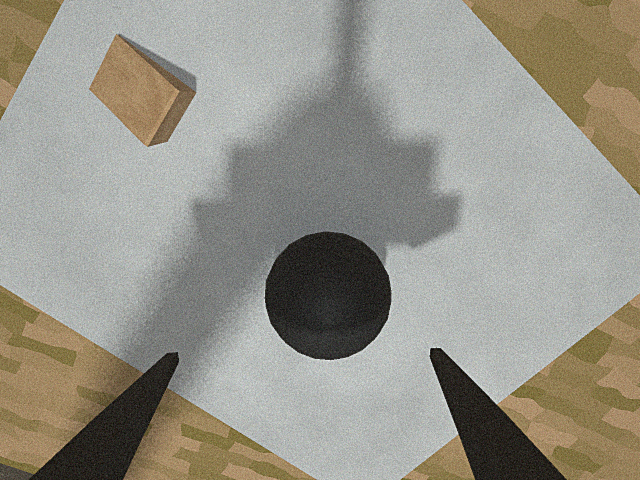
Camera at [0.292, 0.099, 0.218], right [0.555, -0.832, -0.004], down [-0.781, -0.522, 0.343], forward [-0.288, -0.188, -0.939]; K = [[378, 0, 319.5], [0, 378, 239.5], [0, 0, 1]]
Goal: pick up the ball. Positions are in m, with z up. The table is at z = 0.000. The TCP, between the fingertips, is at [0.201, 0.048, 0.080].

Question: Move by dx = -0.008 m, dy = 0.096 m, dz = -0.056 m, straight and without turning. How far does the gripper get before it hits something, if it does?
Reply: About 0.036 m

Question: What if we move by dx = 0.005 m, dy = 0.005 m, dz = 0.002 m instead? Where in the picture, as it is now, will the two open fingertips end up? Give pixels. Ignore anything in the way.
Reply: [172, 345] and [430, 340]

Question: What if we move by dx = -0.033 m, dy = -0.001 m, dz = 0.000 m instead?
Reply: [148, 405] and [386, 402]

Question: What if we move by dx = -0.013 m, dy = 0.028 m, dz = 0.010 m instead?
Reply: [94, 361] and [363, 356]

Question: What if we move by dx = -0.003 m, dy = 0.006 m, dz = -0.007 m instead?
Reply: [168, 345] and [411, 341]

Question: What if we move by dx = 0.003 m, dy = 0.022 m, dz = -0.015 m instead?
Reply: [151, 309] and [388, 305]

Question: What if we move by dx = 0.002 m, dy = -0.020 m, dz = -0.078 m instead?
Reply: [250, 291] and [423, 287]

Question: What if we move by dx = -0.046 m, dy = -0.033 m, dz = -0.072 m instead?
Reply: [230, 359] and [395, 356]

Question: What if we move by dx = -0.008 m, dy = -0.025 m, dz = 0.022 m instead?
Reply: [205, 434] and [480, 430]
